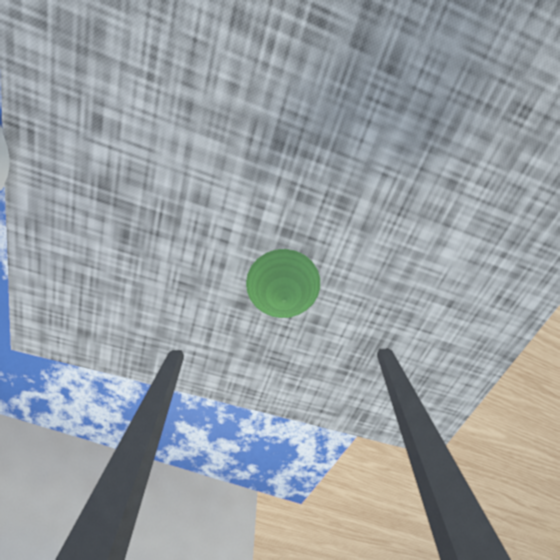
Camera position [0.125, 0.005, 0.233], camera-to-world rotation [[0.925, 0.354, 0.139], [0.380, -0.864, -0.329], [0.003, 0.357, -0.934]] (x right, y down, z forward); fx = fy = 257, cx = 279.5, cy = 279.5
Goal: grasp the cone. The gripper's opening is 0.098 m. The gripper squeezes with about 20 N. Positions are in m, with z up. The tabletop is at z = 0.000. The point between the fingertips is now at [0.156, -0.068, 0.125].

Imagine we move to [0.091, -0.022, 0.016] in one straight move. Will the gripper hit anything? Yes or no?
No

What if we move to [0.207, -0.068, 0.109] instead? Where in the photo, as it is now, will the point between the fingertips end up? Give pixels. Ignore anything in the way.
[360, 362]

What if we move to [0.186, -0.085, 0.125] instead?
[320, 394]

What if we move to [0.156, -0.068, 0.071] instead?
[280, 303]

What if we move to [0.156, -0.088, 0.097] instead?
[268, 349]

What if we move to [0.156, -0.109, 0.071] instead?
[259, 349]

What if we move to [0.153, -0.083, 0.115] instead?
[265, 359]

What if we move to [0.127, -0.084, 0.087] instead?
[229, 321]

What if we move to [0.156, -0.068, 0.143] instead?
[281, 377]
